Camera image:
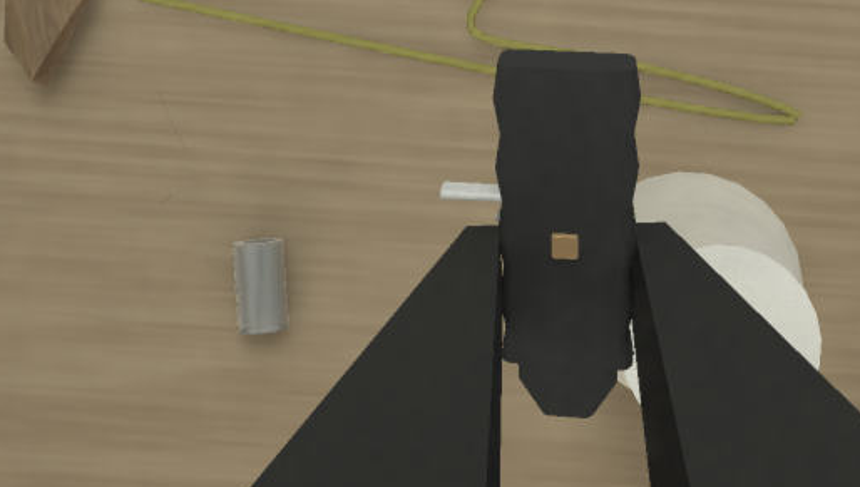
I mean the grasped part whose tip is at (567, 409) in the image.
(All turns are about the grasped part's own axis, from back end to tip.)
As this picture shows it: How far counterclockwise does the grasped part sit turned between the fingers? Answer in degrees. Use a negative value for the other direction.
-8

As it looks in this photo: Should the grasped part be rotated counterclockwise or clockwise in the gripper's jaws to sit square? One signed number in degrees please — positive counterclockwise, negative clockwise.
8

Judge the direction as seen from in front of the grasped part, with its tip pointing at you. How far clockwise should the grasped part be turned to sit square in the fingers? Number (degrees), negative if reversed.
8
